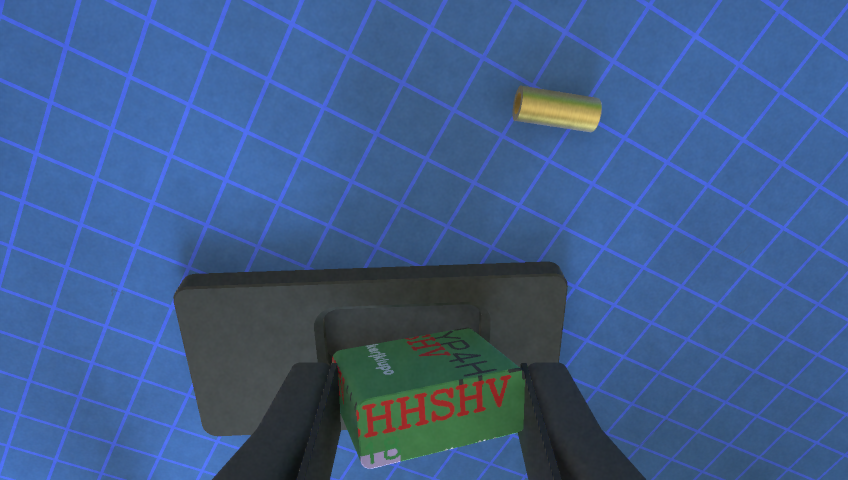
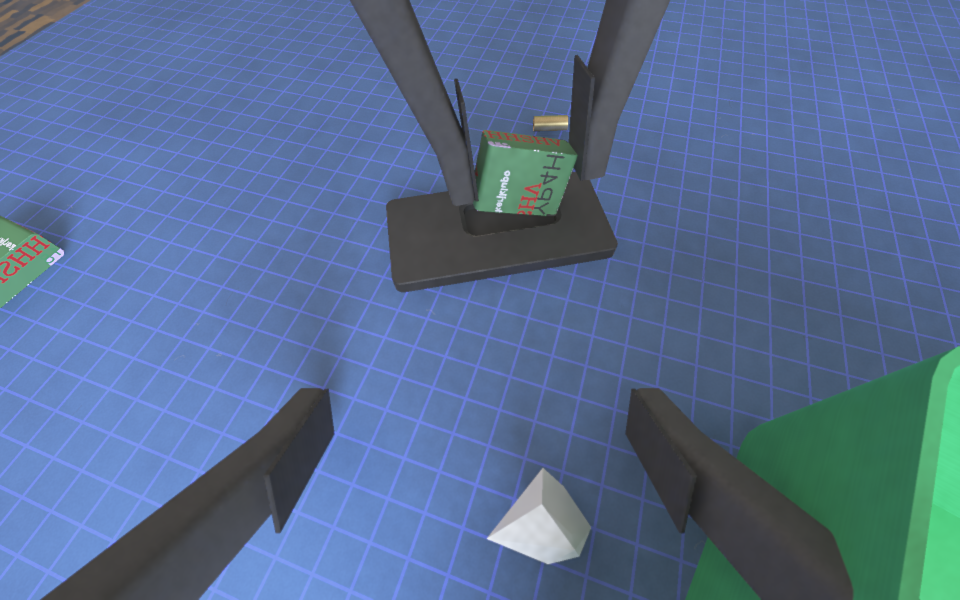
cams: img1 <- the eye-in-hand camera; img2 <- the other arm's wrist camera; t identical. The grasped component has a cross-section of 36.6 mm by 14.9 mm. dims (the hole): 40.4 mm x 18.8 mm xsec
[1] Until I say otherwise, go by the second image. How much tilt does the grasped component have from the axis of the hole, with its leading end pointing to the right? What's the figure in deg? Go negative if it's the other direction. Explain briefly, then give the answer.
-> Leading end at (513, 204)
20 mm back along its center line: (525, 160)
If it were straight, that would be at (515, 168)
The difference has a component of 10.0 px to the right
At about 2.55 px/mm, that's 10.0 / 2.55 = 3.9 mm
Its back end leans asin(3.9 / 20) = 11° that way, so its leading end points to the left
Answer: -11
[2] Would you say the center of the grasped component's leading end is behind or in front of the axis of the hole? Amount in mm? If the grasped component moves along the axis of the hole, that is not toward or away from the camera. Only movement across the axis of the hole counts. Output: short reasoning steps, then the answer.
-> The second image: leading end at (513, 204), hole at (509, 211)
The first image: leading end at (407, 366), hole at (403, 342)
Let g be the gap along the axis, d the offset away from the second image's camera, and s the offset to the right in the second image
s ≈ 1.3 mm
In the second image it looks 2.7 mm out along the axis: 0.67 g + 0.74 d = 2.7
In the first image it looks 6.0 mm out along the axis: 0.6 g - 0.77 d + 0.21 s = 6.0
Solving: g = 6.6 mm, d = -2.3 mm
Answer: 2.3 mm in front
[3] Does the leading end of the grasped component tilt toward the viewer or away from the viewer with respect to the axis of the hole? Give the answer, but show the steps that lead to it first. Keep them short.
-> If it were straight, the grasped component would be seen about 43° from end-on
It's seen about 63° from end-on
Its back end leans 63 - 43 = 20° away from the viewer, so its leading end points toward the viewer
Answer: toward
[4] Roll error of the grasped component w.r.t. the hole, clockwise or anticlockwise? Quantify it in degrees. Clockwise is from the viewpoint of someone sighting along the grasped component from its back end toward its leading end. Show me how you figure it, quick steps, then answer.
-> Across its leading end, its midline runs from (472, 201) to (551, 207)
Matched to the hole, that would run from (472, 201) to (551, 207)
So it's rolled about 0°
Answer: 0 degrees
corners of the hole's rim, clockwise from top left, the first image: (320, 314), (483, 308), (480, 367), (326, 374)
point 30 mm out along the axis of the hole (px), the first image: (407, 428)
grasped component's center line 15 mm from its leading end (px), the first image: (426, 391)
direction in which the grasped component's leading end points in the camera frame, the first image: [-0.33, -0.17, 0.93]
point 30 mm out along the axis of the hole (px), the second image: (512, 157)
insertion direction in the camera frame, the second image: [0.03, 0.50, 0.87]
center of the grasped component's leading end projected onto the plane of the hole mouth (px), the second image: (512, 215)
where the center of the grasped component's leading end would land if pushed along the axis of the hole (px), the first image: (406, 350)
